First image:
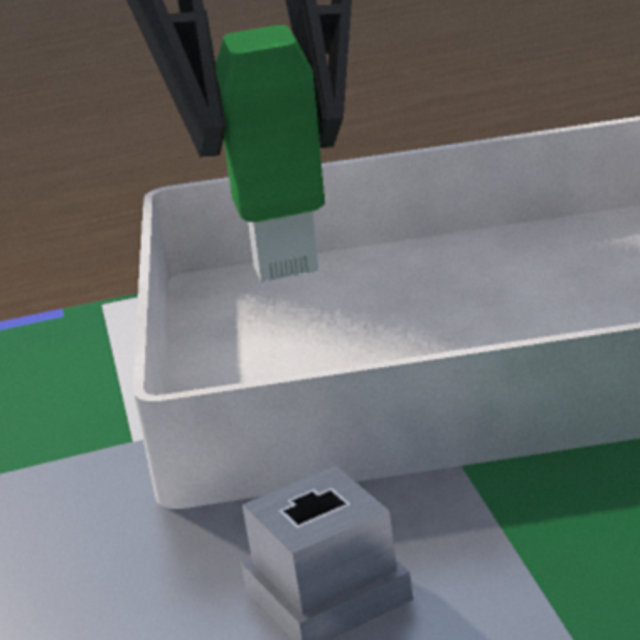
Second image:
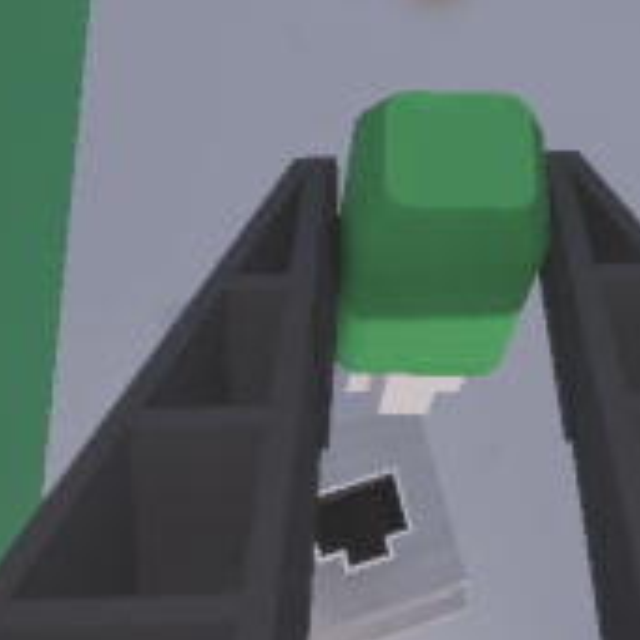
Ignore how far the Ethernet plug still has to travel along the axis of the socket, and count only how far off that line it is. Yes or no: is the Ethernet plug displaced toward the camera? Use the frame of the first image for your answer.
Yes
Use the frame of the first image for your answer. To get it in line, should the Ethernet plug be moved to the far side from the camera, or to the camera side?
To the far side from the camera, 4.6 mm.
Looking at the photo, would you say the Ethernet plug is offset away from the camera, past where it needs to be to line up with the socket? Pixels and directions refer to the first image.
No
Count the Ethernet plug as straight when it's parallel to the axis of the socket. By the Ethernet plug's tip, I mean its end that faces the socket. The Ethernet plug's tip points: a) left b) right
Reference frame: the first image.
a
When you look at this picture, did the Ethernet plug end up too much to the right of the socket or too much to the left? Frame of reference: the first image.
right
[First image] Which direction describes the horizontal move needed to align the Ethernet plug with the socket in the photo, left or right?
Left
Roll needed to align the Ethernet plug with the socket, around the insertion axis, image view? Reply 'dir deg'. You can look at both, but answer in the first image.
ccw 16.3
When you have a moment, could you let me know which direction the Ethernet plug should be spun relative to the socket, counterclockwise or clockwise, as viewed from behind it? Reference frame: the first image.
Counterclockwise
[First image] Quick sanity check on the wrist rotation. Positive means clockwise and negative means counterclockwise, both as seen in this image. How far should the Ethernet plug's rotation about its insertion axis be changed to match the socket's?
-16.3°
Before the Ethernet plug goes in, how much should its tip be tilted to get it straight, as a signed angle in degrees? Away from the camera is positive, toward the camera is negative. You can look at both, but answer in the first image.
-4.9°
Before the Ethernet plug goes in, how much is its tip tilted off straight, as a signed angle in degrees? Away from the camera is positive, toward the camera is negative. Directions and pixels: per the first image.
+4.9°
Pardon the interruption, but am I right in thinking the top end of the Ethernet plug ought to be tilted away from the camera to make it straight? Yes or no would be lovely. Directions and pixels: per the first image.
Yes
